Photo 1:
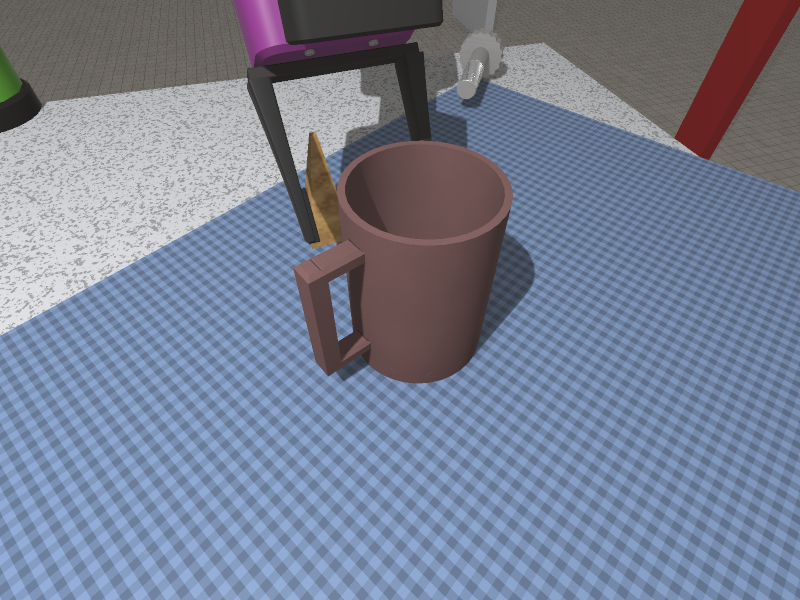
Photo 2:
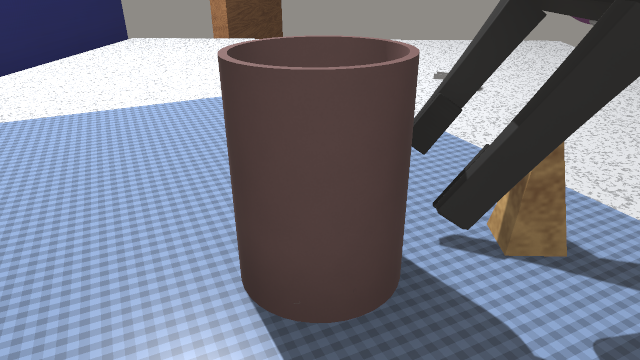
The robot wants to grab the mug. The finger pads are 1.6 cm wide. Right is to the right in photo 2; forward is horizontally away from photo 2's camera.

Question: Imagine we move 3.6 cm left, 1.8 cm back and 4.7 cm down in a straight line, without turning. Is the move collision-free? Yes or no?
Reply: No
